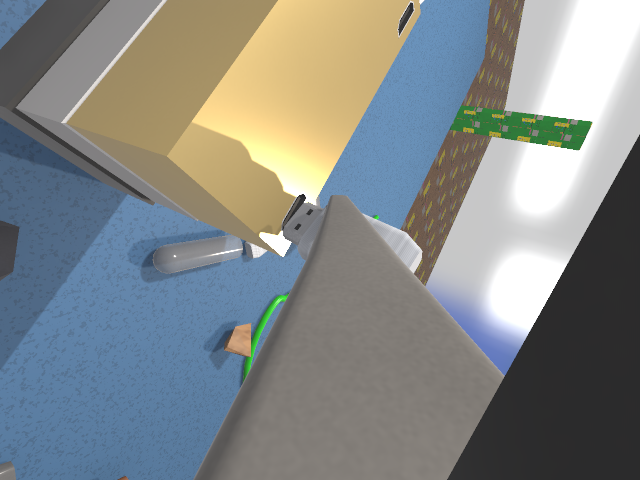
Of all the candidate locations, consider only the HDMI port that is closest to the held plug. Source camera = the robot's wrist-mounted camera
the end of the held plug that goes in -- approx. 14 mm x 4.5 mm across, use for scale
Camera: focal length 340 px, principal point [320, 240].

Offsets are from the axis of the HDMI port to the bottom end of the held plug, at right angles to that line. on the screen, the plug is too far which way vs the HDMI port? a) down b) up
a
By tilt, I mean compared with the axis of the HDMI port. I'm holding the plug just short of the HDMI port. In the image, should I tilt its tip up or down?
Down
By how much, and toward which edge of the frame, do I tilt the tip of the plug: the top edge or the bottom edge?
5.6° toward the bottom edge
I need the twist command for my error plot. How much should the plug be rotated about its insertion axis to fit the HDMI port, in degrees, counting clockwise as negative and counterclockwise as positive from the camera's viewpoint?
8.3°
